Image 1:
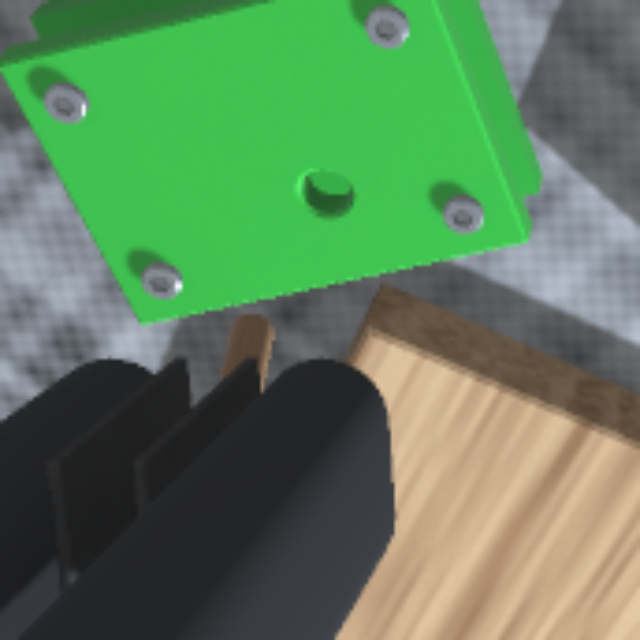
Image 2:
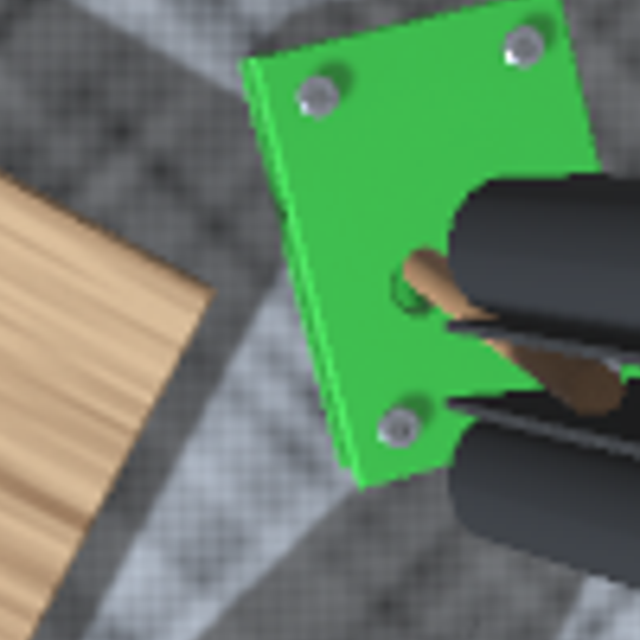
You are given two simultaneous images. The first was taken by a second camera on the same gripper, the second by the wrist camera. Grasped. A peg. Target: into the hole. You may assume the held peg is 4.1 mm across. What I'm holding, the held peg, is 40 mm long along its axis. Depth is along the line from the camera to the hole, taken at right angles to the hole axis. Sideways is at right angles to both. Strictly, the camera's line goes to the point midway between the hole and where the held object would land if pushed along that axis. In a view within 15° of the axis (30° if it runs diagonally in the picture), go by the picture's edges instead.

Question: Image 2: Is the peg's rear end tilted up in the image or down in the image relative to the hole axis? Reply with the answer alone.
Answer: down

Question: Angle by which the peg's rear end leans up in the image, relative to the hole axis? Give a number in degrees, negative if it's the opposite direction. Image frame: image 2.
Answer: -9

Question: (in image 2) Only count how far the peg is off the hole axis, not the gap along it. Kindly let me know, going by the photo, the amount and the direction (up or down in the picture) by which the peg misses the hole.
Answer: Up, 3.7 mm

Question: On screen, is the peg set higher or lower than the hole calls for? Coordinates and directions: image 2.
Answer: higher

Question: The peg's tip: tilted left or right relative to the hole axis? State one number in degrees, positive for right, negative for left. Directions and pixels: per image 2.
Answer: -7

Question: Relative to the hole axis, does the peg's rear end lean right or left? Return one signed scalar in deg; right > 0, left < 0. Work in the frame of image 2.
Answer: 7
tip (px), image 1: (252, 331)
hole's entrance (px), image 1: (325, 193)
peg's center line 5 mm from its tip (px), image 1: (247, 355)
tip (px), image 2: (424, 267)
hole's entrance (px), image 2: (419, 286)
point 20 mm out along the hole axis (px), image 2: (462, 305)
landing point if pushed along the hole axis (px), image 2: (383, 251)
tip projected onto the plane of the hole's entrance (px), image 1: (296, 223)

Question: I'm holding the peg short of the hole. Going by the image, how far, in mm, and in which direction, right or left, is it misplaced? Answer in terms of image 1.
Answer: 1.6 mm, left

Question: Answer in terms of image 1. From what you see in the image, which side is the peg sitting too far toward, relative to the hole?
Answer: The left
